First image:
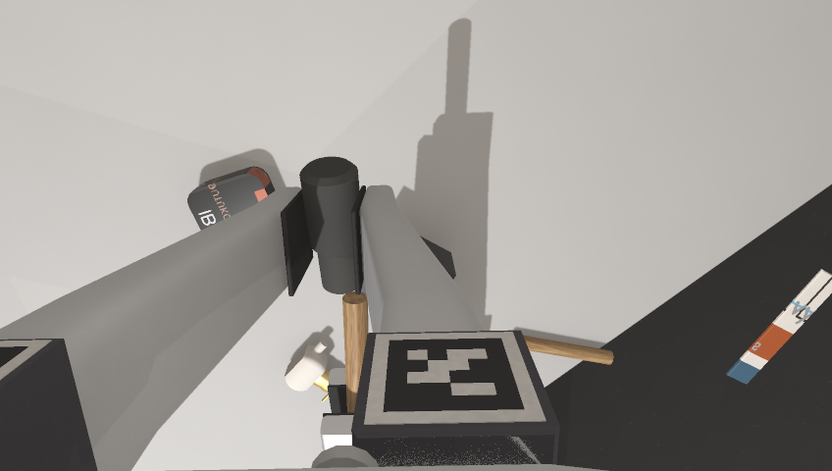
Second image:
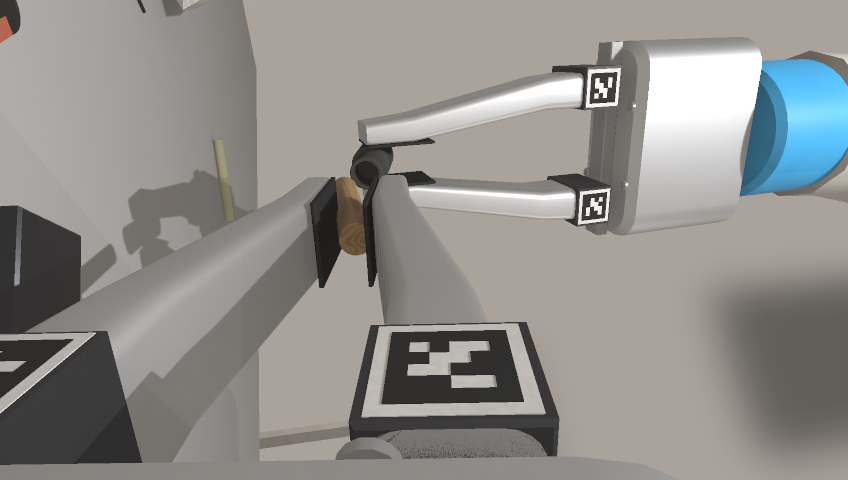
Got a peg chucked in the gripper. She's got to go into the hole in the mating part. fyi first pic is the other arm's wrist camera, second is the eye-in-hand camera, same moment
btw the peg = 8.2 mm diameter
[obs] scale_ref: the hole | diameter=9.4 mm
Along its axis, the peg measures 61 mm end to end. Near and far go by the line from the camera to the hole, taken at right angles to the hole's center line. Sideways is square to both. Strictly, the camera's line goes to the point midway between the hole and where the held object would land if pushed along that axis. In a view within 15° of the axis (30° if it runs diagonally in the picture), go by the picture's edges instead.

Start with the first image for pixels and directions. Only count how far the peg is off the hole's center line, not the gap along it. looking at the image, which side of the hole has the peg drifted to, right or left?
right
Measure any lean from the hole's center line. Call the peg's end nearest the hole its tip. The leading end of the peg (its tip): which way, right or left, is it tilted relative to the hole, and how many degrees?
Right, 4°
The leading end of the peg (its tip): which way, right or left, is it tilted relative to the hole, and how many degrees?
Right, 4°
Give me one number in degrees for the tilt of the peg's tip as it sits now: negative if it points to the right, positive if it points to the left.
-4°
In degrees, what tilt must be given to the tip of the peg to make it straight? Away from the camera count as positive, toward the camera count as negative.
-11°
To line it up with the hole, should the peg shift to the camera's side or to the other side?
the camera's side
